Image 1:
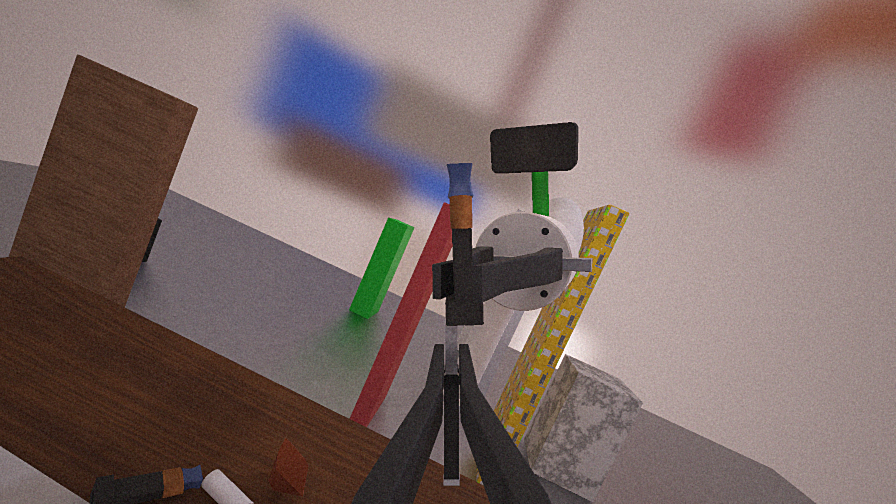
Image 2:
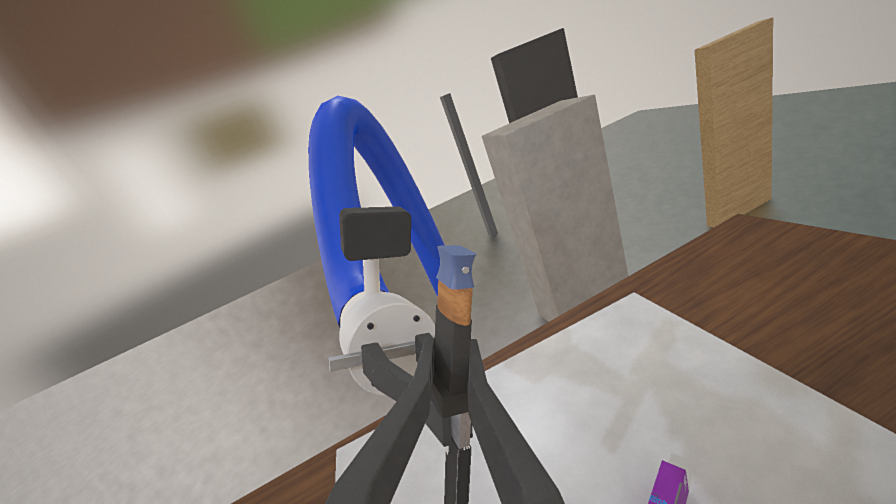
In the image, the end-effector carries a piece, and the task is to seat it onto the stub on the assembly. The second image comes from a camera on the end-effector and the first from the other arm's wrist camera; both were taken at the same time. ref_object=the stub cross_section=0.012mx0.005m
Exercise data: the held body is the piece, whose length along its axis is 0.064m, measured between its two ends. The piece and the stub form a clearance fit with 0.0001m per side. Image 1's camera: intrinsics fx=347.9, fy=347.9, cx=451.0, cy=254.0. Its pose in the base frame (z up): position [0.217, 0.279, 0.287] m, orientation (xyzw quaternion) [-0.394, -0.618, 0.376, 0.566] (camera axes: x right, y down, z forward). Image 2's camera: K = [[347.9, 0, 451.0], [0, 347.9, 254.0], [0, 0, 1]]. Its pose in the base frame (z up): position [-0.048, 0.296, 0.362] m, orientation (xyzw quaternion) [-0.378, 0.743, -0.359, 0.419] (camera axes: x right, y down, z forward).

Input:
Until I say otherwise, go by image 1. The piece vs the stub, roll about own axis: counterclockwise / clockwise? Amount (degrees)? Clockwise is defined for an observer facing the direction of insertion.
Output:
1° clockwise
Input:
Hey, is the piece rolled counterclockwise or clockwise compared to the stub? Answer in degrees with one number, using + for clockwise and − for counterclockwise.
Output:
+1
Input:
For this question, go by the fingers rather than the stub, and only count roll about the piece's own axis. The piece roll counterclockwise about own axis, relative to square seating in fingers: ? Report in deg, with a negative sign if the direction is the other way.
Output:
+24
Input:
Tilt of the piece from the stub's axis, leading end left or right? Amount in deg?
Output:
2° right
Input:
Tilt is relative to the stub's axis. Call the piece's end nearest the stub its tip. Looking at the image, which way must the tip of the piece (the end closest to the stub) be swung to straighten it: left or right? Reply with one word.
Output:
left
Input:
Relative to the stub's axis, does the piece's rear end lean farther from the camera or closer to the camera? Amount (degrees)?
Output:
2° closer
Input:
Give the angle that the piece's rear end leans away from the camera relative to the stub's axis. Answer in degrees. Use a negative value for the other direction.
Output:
-2
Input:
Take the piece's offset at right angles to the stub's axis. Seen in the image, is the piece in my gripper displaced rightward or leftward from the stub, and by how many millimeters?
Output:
Rightward, 6 mm
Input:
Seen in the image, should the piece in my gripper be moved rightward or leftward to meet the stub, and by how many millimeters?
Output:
Leftward, 6 mm
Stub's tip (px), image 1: (451, 322)
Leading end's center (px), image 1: (464, 318)
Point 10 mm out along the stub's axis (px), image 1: (451, 299)
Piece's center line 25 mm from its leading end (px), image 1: (462, 260)
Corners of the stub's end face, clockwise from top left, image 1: (446, 319), (457, 319), (457, 326), (445, 326)
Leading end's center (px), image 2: (448, 398)
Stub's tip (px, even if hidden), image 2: (460, 398)
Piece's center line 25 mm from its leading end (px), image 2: (451, 344)
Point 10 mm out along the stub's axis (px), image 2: (461, 378)
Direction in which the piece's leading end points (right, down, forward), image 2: [-0.05, 0.97, 0.23]
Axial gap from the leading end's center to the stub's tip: 2 mm
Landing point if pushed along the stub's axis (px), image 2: (448, 401)
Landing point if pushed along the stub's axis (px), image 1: (464, 322)
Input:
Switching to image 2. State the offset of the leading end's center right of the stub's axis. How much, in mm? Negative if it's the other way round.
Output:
-5
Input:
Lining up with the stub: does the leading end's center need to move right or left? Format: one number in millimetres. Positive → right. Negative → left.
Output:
+5
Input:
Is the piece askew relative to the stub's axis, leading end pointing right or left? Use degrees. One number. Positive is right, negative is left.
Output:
-1
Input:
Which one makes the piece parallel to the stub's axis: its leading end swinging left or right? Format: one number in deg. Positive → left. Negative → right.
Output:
-1
